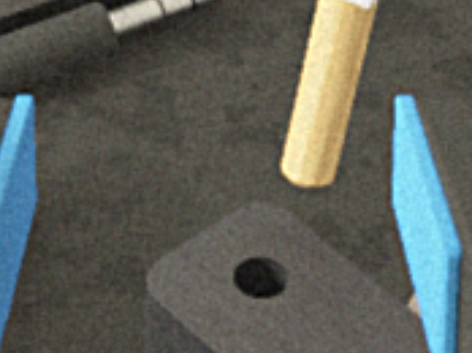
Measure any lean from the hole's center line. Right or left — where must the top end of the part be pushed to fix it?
It must be pushed to the left.

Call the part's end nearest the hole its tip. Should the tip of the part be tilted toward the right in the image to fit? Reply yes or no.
yes

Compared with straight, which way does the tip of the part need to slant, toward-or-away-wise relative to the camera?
Away from the camera

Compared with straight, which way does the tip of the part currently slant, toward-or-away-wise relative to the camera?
Toward the camera

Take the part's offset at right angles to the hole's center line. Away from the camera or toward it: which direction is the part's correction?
Toward the camera.

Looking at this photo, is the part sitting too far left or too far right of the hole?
It's sitting too far right.
